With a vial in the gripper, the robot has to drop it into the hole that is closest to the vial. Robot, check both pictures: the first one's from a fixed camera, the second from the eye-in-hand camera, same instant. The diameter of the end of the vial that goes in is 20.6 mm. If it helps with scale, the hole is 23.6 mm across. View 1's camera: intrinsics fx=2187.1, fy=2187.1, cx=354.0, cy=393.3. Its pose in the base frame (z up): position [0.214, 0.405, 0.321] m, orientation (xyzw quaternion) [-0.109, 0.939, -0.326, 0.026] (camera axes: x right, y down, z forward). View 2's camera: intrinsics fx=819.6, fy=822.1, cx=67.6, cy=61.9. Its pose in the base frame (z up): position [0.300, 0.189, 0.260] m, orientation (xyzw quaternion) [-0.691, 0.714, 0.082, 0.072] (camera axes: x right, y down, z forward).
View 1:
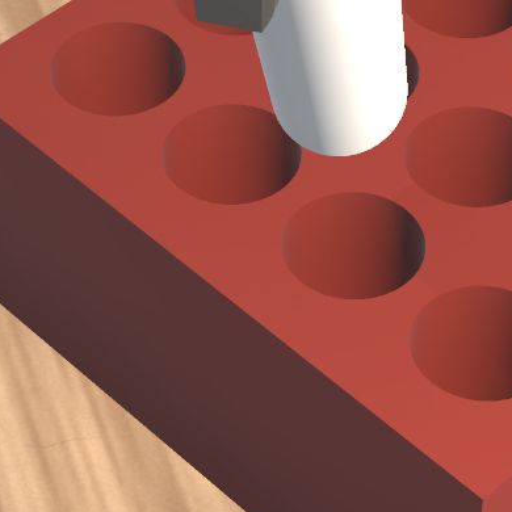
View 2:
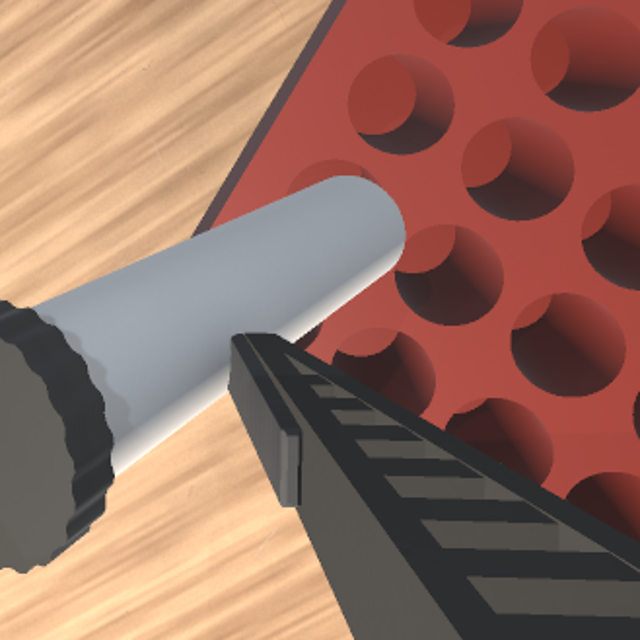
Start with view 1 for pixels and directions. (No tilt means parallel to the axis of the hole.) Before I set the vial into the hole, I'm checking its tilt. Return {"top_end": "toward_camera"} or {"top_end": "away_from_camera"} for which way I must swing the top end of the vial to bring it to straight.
{"top_end": "away_from_camera"}

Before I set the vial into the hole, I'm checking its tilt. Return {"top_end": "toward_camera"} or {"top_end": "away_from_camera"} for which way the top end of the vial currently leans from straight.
{"top_end": "toward_camera"}

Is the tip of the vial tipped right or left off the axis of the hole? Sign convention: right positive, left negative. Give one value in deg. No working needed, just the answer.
3.5

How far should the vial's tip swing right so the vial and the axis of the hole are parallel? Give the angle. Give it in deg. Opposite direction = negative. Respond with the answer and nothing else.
-3.5

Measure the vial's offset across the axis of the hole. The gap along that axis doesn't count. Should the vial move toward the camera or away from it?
toward

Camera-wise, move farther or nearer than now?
Nearer

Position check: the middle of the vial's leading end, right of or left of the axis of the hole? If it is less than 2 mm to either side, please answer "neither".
left

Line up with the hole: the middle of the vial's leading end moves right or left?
right

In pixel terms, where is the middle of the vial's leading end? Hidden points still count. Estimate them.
(339, 92)

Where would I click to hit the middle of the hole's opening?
(353, 244)

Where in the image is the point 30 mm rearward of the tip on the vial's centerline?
(327, 22)

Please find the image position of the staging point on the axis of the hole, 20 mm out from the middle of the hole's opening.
(356, 158)

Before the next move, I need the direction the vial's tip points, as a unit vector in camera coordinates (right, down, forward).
[0.05, 0.19, 0.98]

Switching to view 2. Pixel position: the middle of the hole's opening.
(335, 208)

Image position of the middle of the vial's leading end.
(353, 226)

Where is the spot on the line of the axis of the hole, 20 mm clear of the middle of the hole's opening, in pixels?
(345, 226)

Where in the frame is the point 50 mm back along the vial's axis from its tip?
(229, 297)

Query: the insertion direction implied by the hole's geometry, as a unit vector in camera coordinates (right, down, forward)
[0.22, -0.02, 0.98]

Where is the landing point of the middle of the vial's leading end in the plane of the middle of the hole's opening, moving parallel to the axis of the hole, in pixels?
(336, 196)

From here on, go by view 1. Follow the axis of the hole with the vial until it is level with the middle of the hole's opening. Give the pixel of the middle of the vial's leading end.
(336, 240)
